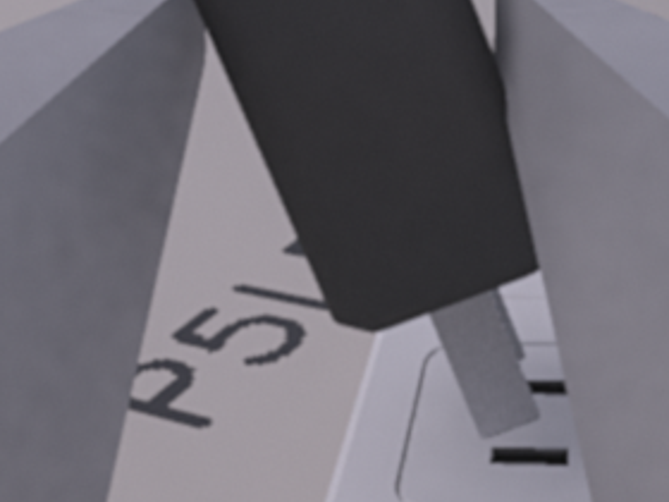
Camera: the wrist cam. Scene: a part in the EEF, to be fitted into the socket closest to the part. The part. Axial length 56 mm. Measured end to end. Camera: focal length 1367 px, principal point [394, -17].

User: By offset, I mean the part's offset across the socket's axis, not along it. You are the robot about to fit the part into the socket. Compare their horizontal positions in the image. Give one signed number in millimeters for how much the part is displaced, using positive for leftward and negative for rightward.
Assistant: +3 mm
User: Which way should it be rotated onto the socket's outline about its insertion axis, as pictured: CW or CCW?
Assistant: CW
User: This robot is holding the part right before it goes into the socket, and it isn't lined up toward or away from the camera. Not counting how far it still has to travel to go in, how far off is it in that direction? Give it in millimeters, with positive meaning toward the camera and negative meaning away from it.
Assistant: -1 mm
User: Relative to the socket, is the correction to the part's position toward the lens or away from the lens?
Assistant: Toward the lens
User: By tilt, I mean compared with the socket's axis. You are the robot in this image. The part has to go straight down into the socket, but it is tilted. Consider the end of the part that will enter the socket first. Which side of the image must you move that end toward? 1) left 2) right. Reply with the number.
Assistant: 1
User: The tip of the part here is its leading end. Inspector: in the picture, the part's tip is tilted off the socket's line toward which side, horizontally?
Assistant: Right
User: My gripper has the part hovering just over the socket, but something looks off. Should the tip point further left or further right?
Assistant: Further left.
